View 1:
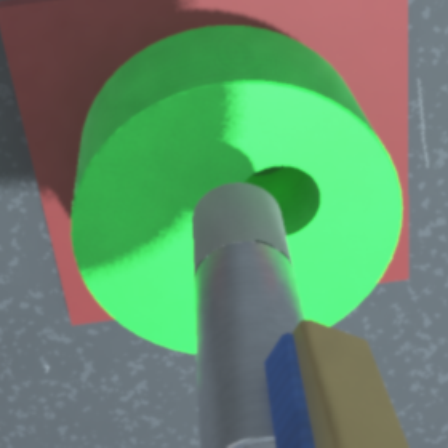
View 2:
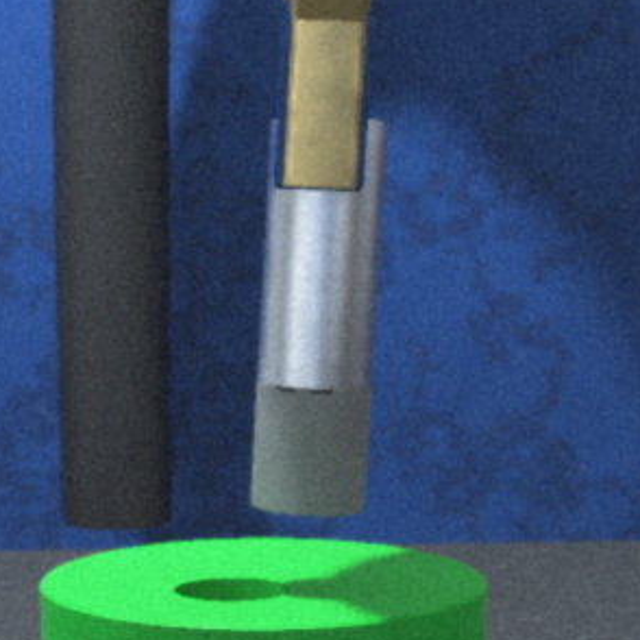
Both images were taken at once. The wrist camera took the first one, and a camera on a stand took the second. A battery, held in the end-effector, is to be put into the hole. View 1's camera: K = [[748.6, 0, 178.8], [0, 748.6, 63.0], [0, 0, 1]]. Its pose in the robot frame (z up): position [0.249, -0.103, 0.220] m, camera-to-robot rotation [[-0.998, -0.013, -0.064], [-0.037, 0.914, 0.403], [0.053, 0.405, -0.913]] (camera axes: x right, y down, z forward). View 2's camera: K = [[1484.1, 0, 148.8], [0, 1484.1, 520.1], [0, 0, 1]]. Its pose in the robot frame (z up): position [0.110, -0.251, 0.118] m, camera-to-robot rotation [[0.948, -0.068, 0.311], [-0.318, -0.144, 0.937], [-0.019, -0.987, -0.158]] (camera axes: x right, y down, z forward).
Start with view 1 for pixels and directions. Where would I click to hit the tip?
x=236, y=220

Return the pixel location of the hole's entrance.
x=278, y=202

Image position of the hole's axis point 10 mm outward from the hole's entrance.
x=285, y=225

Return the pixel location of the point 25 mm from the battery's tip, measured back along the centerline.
x=245, y=290

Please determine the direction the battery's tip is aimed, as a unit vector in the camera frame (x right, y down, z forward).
[0.00, -0.37, 0.93]

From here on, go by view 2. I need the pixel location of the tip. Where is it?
x=307, y=507

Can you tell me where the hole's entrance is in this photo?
x=231, y=589

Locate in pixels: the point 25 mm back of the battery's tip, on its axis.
x=315, y=373

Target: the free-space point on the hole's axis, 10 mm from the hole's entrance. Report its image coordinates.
x=231, y=537

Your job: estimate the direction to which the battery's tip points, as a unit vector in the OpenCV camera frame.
[-0.04, 0.98, 0.17]

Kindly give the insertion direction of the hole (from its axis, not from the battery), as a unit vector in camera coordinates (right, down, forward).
[0.02, 0.99, 0.16]

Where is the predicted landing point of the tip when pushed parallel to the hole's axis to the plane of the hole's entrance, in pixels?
x=307, y=588

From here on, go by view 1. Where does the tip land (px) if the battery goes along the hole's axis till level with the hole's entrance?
x=228, y=184

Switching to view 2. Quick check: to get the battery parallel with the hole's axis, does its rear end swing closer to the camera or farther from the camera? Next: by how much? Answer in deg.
0.7 degrees farther

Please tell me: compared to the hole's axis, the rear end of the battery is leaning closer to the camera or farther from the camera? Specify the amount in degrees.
0.7 degrees closer

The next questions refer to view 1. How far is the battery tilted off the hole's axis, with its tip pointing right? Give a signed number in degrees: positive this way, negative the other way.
2.3

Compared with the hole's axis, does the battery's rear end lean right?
no
